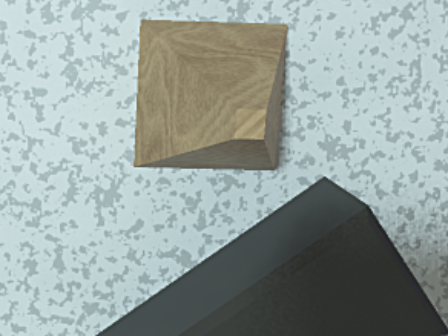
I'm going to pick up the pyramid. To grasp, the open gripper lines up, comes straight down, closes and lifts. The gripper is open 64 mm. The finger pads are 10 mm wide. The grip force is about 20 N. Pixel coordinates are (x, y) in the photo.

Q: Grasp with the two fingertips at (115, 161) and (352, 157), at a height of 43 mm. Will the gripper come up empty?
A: No
